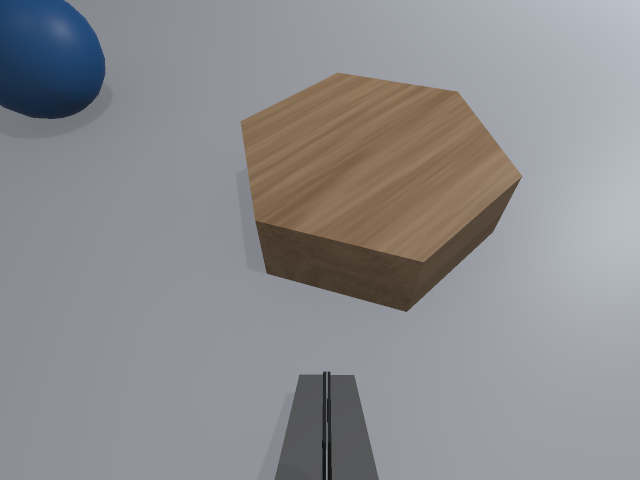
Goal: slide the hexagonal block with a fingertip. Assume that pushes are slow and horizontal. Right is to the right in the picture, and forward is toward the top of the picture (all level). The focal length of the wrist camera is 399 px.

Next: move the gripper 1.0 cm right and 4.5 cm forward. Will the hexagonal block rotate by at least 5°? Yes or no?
No
